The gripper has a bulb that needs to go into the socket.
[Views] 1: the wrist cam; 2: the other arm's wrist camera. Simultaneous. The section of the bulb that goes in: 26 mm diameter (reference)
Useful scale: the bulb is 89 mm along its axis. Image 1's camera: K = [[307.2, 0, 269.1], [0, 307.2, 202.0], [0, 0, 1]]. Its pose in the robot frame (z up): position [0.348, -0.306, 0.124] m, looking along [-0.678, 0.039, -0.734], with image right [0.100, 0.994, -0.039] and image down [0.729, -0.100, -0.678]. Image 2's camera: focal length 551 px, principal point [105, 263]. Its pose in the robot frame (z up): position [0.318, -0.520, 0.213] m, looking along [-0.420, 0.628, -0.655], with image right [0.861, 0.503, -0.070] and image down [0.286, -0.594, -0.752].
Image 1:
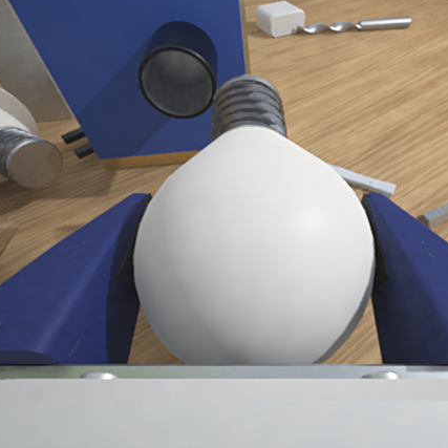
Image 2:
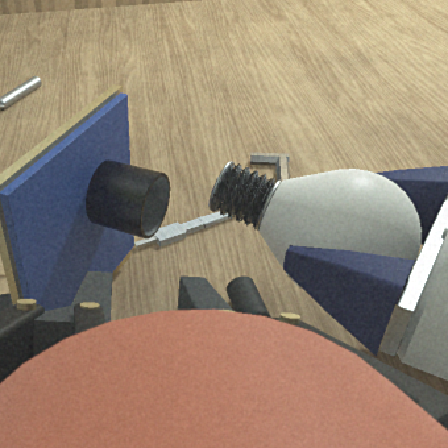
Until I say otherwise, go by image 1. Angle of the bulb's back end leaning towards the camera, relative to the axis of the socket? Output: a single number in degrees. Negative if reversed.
-10
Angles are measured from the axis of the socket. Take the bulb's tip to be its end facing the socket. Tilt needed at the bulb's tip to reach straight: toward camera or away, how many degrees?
Away, 10°
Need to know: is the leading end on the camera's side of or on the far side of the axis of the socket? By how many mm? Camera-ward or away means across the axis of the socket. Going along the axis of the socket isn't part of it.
camera's side, 7 mm
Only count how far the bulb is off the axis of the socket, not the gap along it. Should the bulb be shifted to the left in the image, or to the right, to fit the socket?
It should be shifted to the left.
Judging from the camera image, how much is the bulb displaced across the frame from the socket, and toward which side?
27 mm toward the right
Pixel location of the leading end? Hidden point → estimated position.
[247, 104]
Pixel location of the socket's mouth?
[178, 85]
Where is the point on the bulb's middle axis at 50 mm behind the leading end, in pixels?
[254, 221]
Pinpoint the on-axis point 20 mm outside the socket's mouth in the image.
[172, 111]
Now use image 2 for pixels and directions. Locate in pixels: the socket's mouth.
[156, 206]
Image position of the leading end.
[219, 185]
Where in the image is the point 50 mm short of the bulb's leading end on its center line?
[322, 227]
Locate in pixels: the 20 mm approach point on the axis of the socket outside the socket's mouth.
[196, 217]
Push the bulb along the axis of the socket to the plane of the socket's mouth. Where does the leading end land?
[181, 176]
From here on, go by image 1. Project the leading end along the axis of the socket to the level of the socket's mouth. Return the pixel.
[245, 79]
